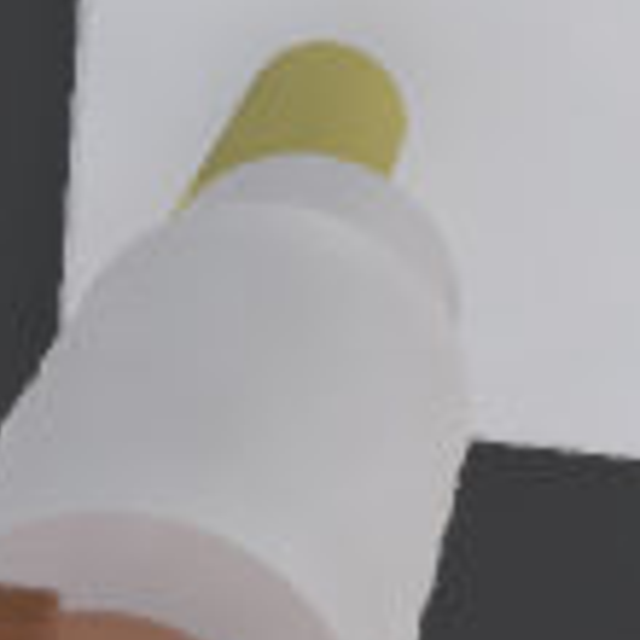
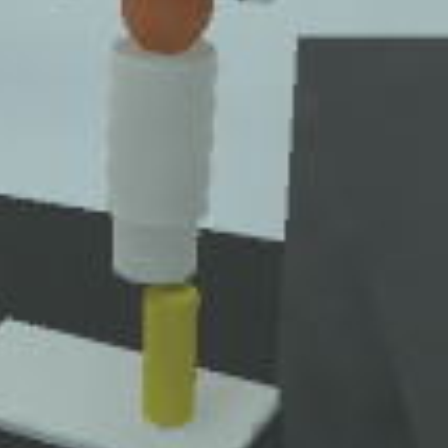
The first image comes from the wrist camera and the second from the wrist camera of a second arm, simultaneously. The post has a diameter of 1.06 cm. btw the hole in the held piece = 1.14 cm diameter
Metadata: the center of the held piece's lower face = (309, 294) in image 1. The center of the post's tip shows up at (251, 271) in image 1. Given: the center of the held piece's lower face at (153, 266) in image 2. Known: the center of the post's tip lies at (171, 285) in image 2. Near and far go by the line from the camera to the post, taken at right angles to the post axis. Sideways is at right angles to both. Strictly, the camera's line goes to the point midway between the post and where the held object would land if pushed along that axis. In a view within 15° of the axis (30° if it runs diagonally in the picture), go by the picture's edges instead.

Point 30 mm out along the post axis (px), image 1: (141, 499)
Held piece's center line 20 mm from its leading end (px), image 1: (239, 459)
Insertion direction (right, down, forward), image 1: [0.02, -0.29, 0.96]
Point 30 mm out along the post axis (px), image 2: (173, 140)
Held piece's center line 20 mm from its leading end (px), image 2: (158, 169)
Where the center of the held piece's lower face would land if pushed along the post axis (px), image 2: (153, 281)
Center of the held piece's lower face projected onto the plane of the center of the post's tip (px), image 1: (318, 274)

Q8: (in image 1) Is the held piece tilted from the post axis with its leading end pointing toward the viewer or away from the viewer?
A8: Toward

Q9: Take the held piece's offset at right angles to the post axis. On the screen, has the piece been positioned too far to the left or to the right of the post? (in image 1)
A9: It has been positioned too far to the right.

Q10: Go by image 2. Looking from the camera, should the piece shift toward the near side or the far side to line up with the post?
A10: Near side

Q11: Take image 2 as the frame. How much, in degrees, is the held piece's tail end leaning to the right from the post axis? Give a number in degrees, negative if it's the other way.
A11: 2
